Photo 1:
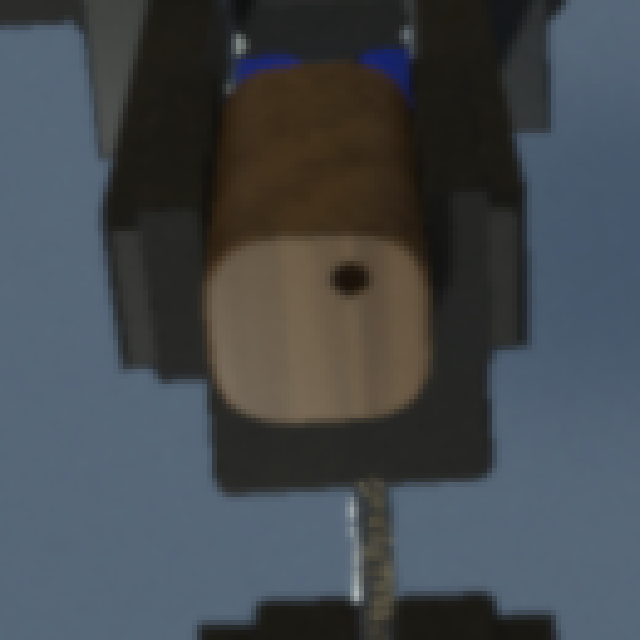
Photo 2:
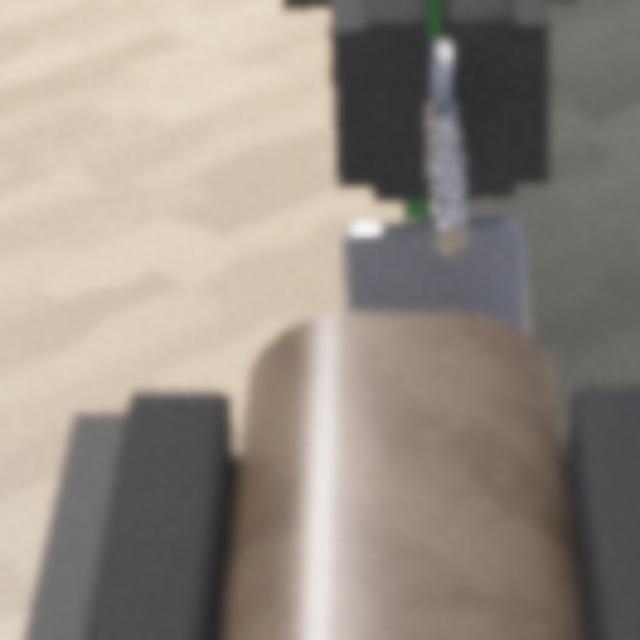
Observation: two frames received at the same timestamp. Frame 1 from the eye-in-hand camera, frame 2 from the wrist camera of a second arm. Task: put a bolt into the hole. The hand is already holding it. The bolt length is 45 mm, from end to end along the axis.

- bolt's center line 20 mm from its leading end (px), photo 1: (376, 617)
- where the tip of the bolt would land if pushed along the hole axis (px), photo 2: (464, 493)
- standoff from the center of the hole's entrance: 43.7 mm
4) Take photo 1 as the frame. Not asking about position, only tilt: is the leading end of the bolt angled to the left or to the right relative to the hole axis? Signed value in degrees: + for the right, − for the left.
0
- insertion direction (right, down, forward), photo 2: [0.00, 0.44, -0.90]
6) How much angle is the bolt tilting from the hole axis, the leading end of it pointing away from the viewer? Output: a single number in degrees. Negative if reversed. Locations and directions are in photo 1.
3
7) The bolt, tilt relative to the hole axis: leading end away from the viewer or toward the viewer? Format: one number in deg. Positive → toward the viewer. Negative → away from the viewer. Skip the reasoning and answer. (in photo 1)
-3
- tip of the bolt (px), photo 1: (372, 495)
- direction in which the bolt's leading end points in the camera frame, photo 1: [-0.01, -0.46, 0.89]
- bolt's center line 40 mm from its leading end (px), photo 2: (440, 87)
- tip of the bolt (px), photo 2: (451, 239)
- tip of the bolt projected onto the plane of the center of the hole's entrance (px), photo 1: (362, 279)
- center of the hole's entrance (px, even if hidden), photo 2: (449, 494)
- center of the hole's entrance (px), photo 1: (350, 279)
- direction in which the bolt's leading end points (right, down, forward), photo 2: [0.00, 0.40, -0.92]
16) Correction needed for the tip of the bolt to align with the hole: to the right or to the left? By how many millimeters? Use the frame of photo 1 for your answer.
left, 1.4 mm
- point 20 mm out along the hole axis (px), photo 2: (443, 365)
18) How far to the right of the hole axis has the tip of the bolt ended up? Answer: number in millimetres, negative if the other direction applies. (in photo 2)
1.4
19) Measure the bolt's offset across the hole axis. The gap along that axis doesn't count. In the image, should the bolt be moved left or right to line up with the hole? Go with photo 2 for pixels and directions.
Left
